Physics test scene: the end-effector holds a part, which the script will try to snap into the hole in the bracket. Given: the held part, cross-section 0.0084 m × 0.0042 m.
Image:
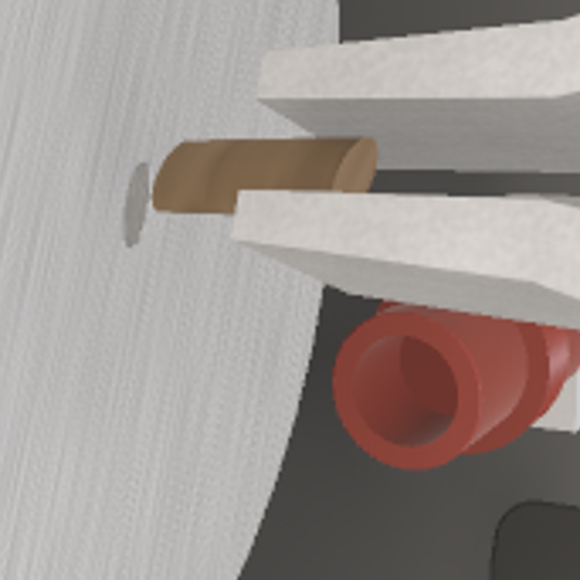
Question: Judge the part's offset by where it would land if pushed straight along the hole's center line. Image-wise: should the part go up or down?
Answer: Down
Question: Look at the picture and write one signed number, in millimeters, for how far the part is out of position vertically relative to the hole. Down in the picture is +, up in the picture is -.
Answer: -3.1 mm
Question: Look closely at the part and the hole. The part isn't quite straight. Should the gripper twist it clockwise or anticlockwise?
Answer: anticlockwise
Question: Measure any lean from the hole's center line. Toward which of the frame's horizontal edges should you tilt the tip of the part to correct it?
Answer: Toward the top edge
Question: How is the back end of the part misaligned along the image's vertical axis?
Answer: Tilted up
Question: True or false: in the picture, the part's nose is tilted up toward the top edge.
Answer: False
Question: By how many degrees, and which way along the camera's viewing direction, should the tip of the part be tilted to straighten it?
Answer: 20.8° toward the camera
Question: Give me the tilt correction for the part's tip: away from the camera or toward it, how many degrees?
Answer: Toward the camera, 20.8°
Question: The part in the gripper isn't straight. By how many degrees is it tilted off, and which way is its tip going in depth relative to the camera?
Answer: 20.8°, tip away from the camera
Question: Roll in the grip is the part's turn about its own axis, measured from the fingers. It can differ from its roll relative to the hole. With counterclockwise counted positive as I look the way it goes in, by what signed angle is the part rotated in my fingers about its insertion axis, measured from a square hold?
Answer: -20.8°
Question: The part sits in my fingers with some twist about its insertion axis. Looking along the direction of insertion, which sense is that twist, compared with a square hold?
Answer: Clockwise
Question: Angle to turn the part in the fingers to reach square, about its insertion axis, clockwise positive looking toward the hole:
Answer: -20.8°
